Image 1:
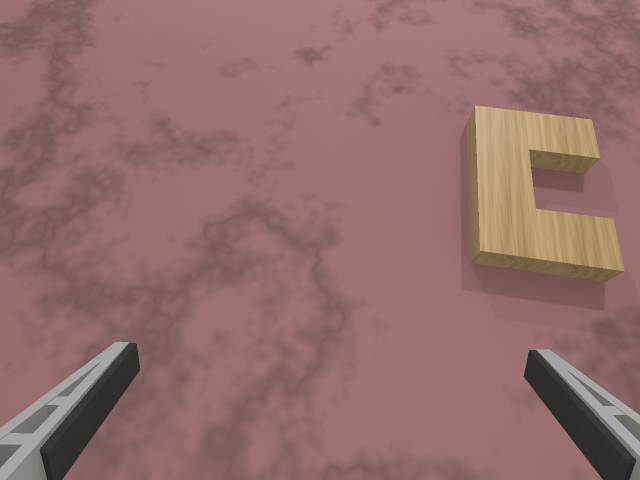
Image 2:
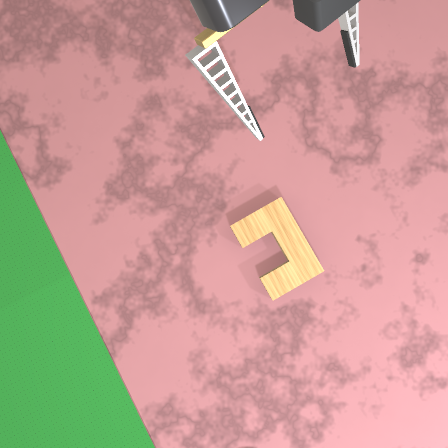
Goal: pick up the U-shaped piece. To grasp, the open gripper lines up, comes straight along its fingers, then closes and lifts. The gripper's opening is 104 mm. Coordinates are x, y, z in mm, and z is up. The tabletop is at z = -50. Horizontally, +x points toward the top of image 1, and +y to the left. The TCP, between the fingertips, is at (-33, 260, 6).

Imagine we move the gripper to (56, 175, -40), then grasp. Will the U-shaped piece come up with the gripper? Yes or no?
Yes

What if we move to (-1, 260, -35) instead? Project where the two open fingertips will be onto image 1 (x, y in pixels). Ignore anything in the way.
(196, 294) and (457, 299)
